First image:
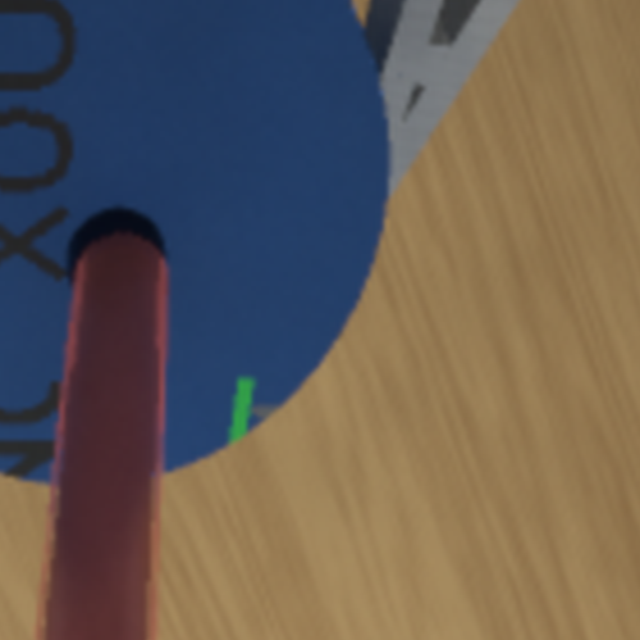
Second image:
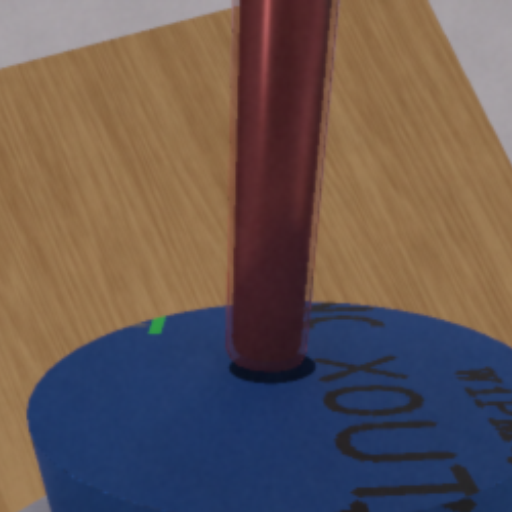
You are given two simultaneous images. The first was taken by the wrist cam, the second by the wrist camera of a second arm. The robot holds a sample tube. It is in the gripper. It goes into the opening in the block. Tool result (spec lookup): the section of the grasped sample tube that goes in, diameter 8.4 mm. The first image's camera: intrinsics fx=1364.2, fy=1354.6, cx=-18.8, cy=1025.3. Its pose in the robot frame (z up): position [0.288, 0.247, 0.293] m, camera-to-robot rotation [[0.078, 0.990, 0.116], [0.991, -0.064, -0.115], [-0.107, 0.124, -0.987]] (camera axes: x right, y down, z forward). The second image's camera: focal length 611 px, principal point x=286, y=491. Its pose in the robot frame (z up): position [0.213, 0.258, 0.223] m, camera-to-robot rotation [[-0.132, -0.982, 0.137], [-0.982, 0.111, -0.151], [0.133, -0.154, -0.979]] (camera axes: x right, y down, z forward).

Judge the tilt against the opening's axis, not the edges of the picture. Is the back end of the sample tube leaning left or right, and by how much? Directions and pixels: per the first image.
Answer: Left, 5°
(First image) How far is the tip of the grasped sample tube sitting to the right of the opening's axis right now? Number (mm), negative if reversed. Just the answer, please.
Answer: 0.4
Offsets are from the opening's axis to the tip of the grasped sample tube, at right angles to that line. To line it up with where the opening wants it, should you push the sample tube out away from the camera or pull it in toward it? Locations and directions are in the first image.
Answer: Pull in
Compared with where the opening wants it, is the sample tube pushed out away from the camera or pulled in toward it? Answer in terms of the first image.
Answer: Pushed out
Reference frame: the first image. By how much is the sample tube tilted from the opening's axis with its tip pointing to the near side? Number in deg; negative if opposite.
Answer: -1
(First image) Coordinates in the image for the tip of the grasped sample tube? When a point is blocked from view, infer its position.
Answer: x=121, y=278
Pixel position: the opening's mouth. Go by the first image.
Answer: x=115, y=260
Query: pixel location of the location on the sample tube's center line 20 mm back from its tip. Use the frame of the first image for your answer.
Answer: x=112, y=399
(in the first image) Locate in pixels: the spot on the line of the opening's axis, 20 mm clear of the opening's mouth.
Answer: x=126, y=382
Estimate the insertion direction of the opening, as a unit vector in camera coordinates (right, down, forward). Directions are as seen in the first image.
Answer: [0.01, -0.82, 0.57]
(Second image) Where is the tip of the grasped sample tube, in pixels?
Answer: x=265, y=357
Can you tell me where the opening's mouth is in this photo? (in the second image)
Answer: x=272, y=366
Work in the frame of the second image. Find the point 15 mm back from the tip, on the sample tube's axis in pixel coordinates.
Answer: x=274, y=199
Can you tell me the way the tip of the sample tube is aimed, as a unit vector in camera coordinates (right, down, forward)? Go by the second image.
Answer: [-0.07, 0.83, 0.55]
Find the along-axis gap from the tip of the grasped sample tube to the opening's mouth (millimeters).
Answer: 0.5
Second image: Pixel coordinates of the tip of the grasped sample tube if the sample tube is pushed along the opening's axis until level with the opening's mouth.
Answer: x=265, y=361
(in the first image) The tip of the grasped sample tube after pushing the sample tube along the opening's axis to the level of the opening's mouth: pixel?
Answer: x=121, y=275
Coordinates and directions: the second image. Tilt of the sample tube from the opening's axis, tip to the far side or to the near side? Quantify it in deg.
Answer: 0 deg
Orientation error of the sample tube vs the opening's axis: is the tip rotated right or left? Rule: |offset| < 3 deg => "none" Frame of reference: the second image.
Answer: Left
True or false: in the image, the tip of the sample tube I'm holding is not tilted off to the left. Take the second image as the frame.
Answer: False
